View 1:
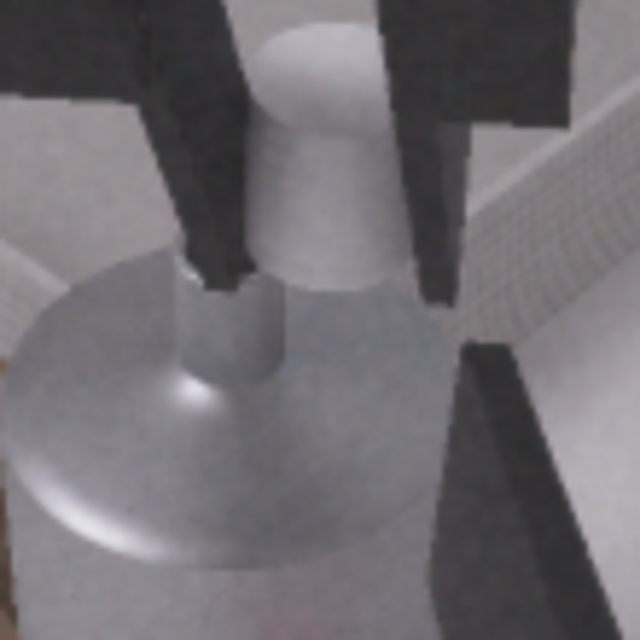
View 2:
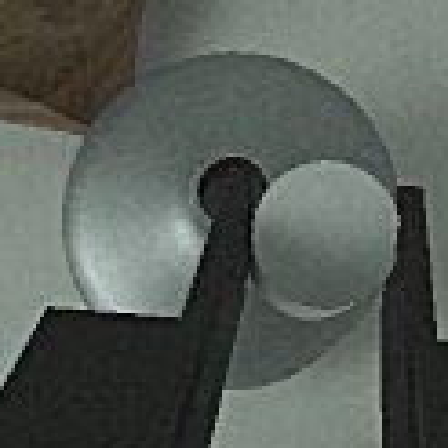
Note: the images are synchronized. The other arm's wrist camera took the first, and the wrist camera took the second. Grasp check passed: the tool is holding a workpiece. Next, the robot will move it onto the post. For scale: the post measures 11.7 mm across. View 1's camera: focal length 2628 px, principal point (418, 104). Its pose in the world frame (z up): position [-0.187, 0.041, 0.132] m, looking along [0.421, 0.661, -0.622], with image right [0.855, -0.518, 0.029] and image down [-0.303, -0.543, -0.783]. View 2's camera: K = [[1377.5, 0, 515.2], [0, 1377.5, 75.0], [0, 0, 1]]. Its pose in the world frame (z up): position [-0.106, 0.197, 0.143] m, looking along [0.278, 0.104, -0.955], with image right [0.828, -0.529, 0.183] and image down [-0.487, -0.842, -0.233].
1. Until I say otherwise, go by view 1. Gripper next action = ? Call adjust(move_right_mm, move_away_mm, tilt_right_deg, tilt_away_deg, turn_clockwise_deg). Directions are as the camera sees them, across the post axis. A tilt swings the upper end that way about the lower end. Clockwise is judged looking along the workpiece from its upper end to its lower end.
adjust(-10.2, 10.1, -2, 0, 0)

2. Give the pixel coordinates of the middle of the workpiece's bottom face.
(330, 234)

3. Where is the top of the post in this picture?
(229, 247)

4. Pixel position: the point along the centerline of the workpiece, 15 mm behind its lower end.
(337, 116)

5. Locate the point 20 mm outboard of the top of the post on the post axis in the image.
(226, 95)

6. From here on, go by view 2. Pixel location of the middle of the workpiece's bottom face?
(313, 251)

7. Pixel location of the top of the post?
(233, 190)

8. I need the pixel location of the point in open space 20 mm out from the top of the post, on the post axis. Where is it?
(230, 166)

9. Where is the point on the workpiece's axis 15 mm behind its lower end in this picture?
(323, 238)

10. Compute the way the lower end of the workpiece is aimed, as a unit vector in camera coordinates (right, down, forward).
[-0.22, 0.23, 0.95]

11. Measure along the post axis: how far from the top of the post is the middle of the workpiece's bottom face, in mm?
10.5 mm

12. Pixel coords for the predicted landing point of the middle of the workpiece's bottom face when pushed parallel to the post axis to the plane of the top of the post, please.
(309, 260)

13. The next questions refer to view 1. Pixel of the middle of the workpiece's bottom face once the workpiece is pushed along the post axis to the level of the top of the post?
(329, 312)

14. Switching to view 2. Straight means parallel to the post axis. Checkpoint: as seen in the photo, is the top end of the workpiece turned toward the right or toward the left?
right

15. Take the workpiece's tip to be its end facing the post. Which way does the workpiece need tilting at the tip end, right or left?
Right
